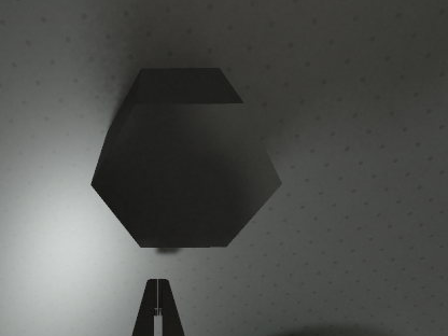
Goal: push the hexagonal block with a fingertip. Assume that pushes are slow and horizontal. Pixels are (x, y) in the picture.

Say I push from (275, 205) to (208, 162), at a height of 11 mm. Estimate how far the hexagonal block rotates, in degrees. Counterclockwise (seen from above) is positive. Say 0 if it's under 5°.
0
